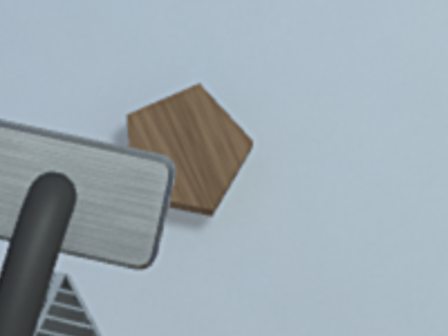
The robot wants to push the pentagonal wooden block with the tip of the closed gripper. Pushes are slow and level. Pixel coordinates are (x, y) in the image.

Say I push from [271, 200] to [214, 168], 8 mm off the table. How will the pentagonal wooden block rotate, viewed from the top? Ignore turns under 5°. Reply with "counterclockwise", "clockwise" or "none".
none
